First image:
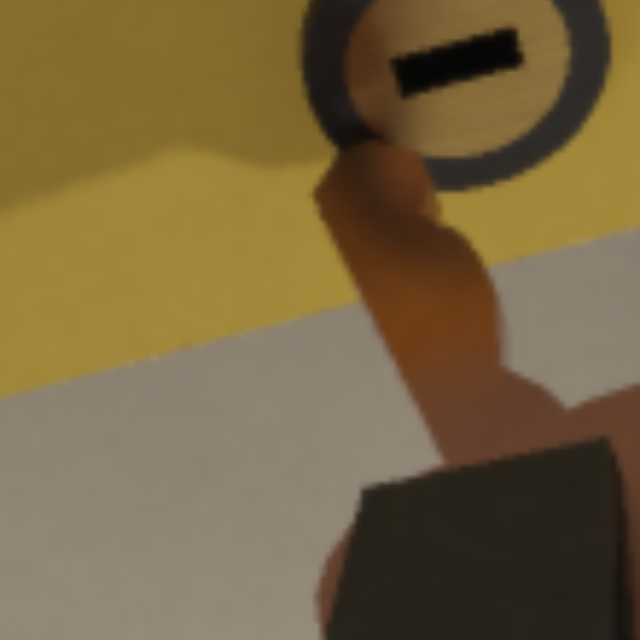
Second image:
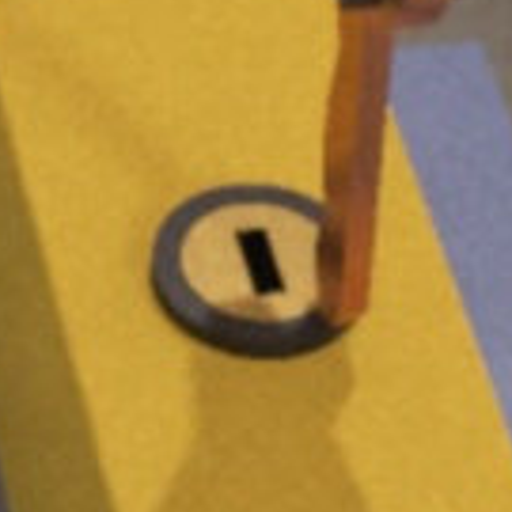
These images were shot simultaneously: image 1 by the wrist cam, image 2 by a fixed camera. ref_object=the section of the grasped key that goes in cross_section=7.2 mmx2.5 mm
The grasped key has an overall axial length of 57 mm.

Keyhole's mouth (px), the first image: (457, 61)
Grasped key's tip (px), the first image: (360, 162)
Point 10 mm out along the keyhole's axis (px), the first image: (480, 154)
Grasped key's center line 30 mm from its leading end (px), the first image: (512, 444)
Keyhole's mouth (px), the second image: (260, 261)
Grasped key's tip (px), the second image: (337, 316)
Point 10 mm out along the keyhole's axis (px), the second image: (272, 173)
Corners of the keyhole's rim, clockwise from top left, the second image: (232, 230), (266, 227), (288, 293), (254, 297)
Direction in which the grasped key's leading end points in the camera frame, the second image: [-0.06, 0.66, 0.74]
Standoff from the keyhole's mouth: 0.3 mm
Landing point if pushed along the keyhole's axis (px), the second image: (337, 319)
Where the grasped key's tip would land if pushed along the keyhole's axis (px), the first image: (359, 159)

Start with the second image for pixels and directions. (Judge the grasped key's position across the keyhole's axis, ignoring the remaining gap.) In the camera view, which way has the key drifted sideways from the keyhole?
To the right

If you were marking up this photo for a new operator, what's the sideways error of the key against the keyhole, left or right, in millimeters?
Right, 7.0 mm

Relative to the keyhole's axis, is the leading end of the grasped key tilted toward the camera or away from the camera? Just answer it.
Toward

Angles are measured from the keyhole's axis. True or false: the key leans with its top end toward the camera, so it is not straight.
False

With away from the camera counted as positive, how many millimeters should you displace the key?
5.0 mm

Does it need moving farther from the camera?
Yes.

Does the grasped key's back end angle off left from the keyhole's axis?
Yes

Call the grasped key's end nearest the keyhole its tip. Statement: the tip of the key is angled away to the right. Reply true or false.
true
